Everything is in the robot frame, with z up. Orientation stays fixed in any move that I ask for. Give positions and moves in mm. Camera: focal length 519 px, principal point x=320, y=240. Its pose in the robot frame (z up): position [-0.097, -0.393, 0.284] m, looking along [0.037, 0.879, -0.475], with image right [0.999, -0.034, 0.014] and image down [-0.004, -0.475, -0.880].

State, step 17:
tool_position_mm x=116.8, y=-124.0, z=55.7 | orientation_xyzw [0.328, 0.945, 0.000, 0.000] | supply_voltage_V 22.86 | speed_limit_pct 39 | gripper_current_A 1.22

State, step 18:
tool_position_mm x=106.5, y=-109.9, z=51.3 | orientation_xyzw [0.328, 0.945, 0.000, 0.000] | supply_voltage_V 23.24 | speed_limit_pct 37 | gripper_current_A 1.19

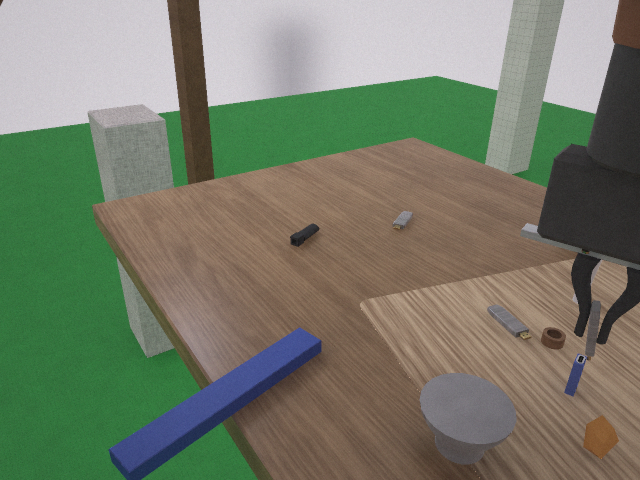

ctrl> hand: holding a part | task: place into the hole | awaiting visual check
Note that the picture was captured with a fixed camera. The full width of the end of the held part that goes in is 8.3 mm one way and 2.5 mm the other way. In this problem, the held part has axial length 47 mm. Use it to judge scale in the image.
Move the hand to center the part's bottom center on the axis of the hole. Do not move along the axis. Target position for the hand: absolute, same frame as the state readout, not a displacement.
x=101.6, y=-108.8, z=51.3
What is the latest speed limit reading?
37%
